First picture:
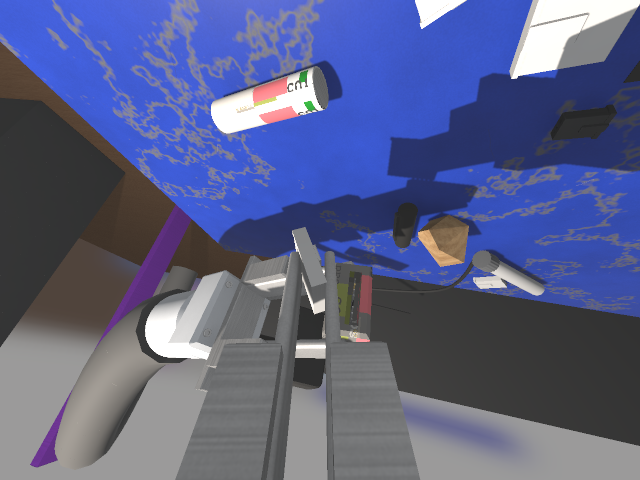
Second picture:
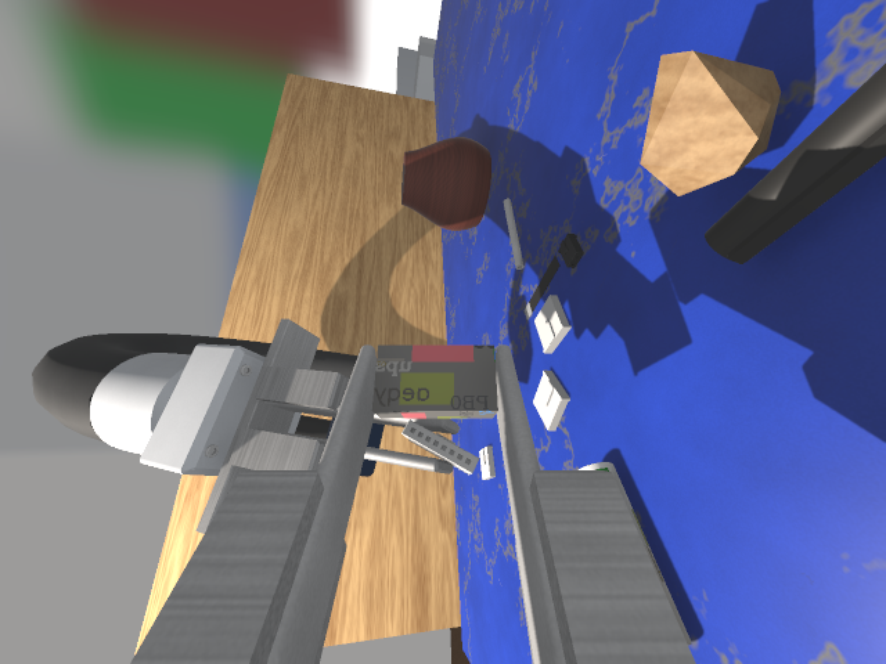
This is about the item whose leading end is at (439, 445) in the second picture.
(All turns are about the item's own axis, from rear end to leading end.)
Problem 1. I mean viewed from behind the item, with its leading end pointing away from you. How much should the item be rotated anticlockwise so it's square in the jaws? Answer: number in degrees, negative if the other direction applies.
-18.5
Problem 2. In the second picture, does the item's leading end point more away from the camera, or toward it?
Toward
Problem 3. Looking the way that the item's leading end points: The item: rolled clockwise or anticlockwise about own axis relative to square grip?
Anticlockwise
